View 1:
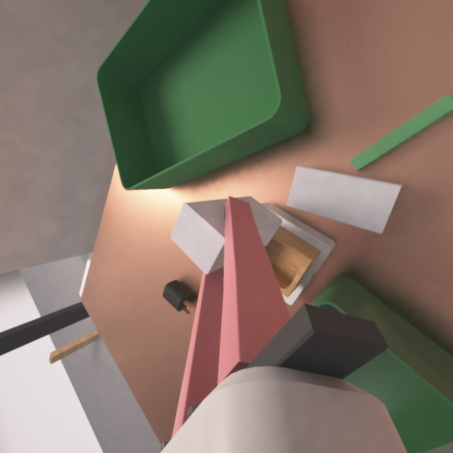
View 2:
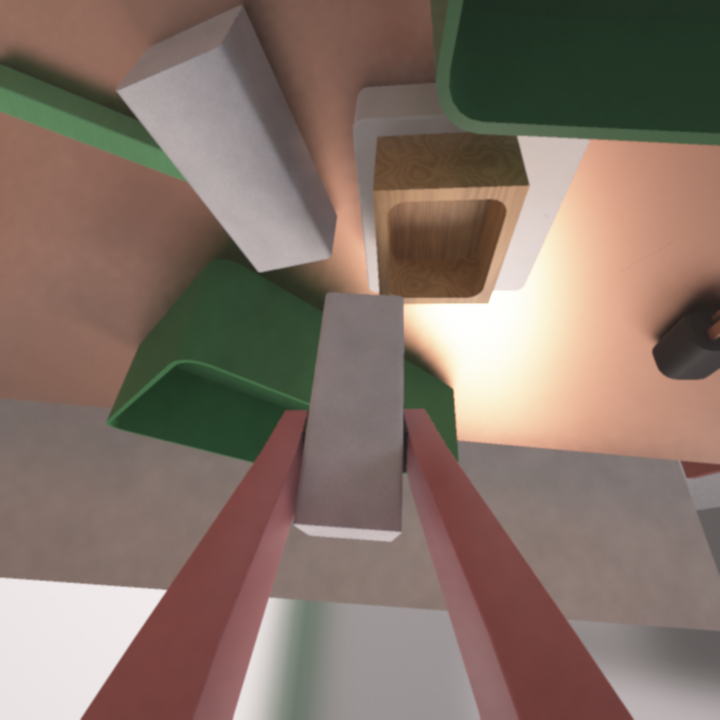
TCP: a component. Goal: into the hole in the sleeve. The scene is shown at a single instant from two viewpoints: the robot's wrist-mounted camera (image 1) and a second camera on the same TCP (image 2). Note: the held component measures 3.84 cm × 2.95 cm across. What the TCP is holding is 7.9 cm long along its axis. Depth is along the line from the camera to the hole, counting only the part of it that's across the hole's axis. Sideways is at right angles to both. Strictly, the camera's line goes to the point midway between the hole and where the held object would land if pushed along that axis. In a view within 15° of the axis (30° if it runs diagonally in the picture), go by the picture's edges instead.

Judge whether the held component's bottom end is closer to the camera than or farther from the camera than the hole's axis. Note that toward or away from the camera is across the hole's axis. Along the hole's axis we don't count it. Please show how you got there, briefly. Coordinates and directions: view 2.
View 2: tip at [364, 323], hole at [440, 256]
View 1: tip at [257, 220], hole at [274, 261]
Let g be the gap along the axis, d the offset away from view 2's camera, and s the offset to the right in view 2
s ≈ -28.3 mm
In view 2 it looks 23.4 mm out along the axis: 0.71 g + 0.7 d + 0.1 s = 23.4
In view 1 it looks -37.2 mm across the axis (down is positive): -0.92 d + 0.4 s = -37.2
Solving: g = 9.2 mm, d = 28.1 mm
Final answer: farther

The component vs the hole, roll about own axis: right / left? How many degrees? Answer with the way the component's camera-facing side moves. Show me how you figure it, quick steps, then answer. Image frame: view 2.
Across its tip, its midline runs from [329, 321] to [399, 325]
Matched to the hole, that would run from [329, 323] to [400, 323]
So it's rolled about 5° right
Final answer: 5 degrees right

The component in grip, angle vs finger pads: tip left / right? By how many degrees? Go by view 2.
5 degrees right
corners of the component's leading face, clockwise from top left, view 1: [249, 194], [283, 220], [266, 246], [235, 221]
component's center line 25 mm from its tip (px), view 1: [242, 225]
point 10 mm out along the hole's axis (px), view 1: [269, 264]
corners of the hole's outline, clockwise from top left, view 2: [386, 202], [511, 198], [480, 298], [389, 298]
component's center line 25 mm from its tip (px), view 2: [360, 377]
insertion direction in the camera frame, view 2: [0.07, -0.87, 0.49]
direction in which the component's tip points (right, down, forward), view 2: [0.07, -0.87, 0.49]
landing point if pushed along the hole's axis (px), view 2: [365, 306]
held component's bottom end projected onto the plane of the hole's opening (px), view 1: [262, 219]

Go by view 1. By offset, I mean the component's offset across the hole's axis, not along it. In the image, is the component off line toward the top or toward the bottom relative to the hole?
Toward the top
